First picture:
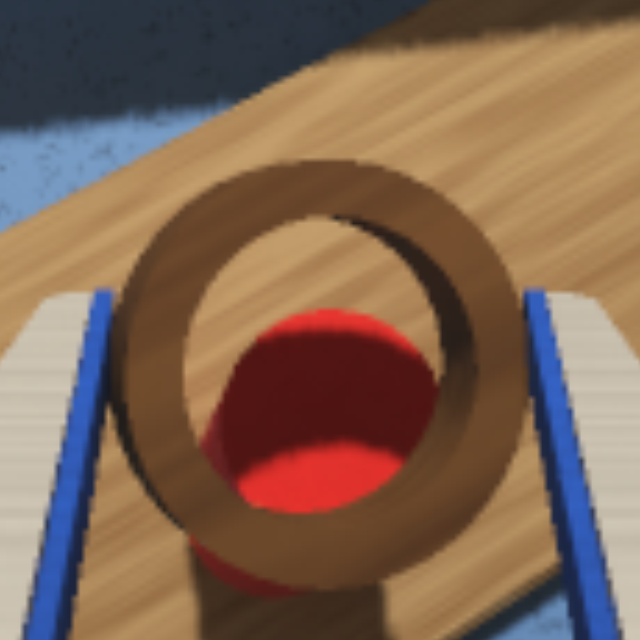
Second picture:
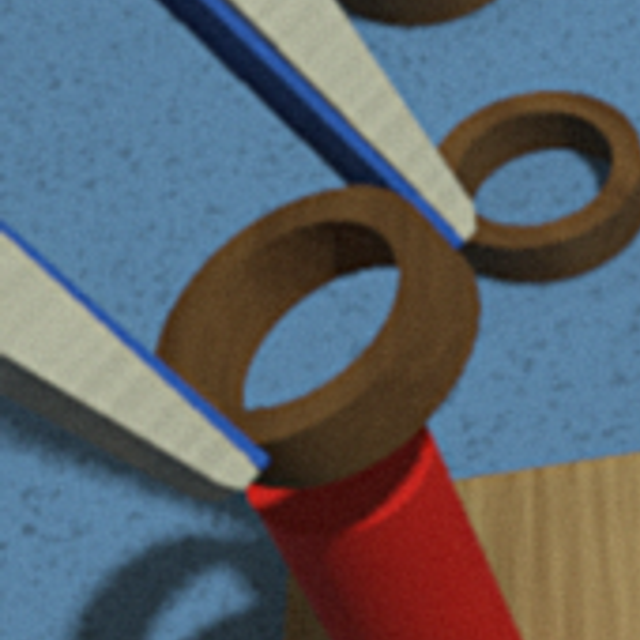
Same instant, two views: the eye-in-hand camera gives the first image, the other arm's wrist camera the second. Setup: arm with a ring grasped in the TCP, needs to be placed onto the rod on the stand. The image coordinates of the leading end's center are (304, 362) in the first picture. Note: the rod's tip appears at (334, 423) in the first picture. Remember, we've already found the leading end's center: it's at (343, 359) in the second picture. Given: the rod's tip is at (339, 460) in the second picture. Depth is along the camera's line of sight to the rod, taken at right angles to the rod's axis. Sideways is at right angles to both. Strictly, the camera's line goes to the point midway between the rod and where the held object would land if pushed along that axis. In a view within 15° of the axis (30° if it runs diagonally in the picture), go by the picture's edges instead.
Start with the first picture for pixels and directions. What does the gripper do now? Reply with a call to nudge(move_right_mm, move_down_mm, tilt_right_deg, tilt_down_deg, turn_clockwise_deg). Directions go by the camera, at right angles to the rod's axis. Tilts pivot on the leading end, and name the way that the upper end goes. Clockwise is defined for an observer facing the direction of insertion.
nudge(3.7, 2.1, -8, -14, 0)
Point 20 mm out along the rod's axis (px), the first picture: (373, 373)
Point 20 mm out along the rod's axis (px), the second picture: (272, 327)
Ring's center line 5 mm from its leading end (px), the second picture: (311, 328)
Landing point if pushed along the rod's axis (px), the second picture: (380, 437)
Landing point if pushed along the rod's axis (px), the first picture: (285, 393)

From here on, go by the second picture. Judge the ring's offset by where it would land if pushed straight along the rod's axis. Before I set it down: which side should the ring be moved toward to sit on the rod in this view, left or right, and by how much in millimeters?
Left, 4 millimeters

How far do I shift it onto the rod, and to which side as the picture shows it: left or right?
4 mm to the left
